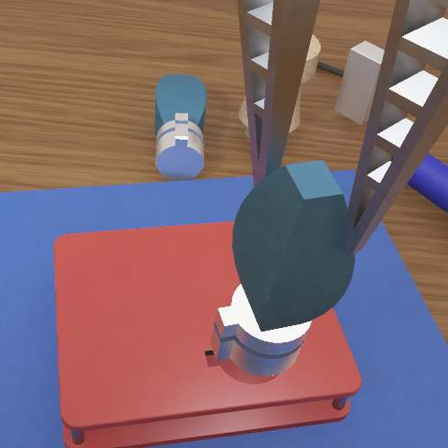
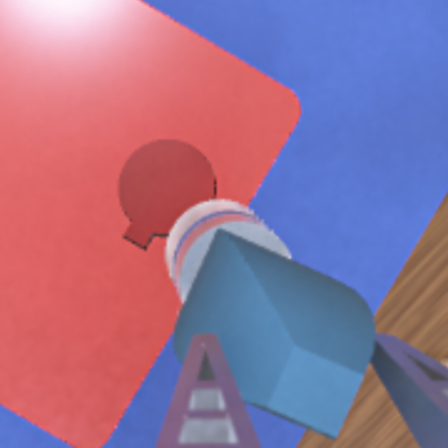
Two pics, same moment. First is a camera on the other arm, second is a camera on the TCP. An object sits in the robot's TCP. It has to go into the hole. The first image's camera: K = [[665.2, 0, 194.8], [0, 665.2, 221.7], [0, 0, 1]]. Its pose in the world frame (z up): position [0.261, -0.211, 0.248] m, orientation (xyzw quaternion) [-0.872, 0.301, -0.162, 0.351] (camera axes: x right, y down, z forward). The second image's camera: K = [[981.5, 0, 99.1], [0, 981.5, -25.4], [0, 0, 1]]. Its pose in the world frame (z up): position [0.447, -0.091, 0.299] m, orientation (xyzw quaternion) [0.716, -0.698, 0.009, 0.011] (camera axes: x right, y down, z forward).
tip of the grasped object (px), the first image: [260, 344]
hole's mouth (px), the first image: [250, 354]
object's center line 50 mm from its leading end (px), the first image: [289, 254]
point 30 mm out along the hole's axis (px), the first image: [261, 307]
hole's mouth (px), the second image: [167, 188]
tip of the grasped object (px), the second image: [217, 251]
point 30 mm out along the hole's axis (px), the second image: [179, 214]
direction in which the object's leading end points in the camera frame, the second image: [-0.08, -0.01, 1.00]
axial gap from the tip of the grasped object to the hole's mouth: 27.1 mm
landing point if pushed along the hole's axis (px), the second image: [203, 224]
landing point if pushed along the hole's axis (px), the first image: [250, 385]

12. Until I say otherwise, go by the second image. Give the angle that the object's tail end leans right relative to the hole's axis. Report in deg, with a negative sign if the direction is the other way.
3

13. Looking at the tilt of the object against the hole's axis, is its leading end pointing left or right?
left

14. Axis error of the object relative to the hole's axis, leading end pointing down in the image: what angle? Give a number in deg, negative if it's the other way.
0

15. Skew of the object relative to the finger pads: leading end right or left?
left

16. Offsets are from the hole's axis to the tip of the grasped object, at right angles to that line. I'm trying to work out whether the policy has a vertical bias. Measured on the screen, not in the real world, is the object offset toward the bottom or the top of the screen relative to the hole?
Bottom

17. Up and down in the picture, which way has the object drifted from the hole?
Down

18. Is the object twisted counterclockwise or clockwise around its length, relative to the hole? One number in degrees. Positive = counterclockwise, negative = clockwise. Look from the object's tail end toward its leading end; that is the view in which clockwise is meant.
6

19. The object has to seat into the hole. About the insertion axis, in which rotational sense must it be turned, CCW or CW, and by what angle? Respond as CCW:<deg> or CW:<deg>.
CW:6

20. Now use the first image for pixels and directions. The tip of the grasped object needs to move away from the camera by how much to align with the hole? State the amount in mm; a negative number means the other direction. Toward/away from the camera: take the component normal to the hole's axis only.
14.0
